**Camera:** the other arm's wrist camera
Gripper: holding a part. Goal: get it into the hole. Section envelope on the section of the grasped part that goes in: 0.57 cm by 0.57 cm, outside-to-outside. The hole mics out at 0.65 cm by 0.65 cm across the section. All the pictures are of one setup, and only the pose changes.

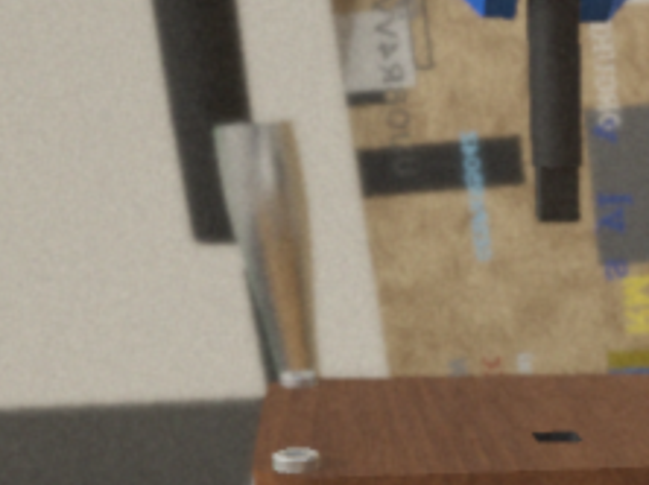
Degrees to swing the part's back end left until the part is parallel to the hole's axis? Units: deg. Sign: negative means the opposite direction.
-2

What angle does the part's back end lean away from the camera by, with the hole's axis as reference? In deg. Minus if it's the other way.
-1

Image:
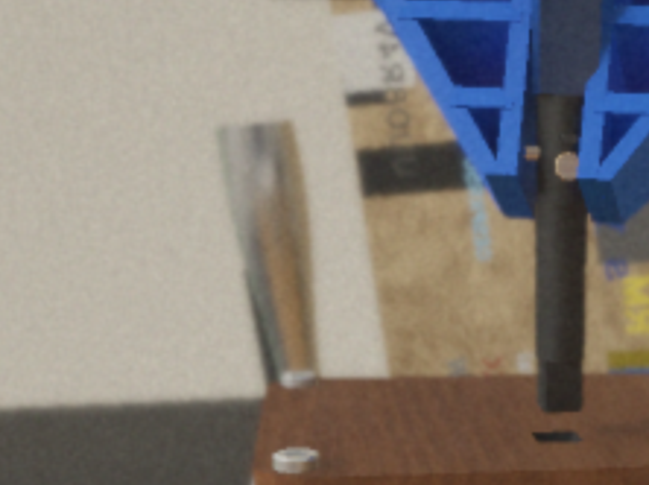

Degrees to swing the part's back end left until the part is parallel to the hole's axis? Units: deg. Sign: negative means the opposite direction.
0

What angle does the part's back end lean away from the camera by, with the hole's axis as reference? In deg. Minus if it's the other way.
0

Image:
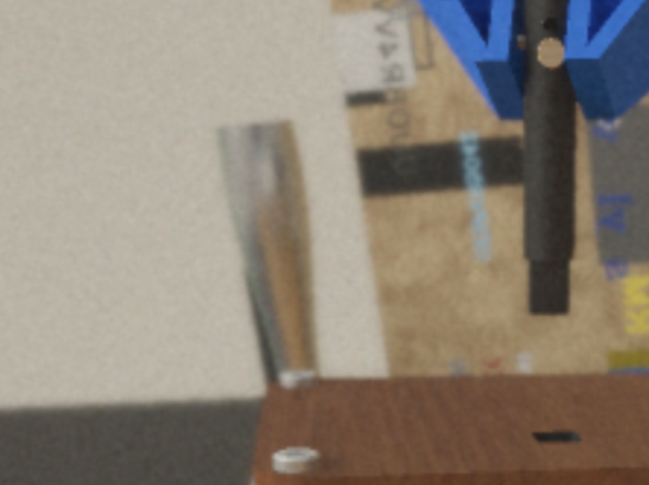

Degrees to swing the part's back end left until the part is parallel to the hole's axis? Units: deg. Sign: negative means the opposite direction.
0

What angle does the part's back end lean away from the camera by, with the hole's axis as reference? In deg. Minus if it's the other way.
0

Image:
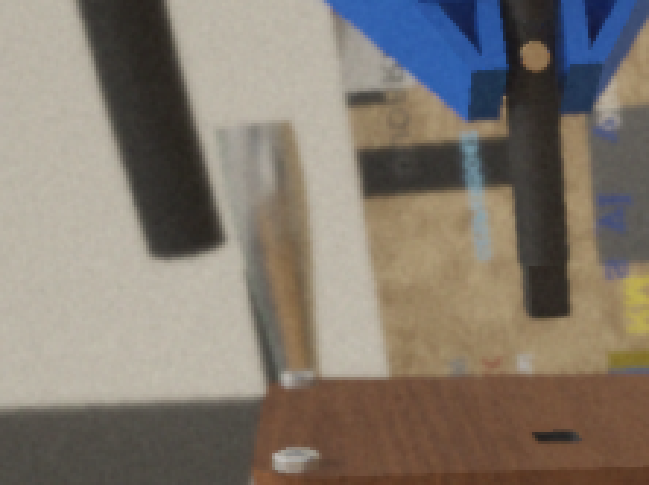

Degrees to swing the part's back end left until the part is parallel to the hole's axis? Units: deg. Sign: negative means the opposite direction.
-5

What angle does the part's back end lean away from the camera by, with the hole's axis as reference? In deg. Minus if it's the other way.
-4
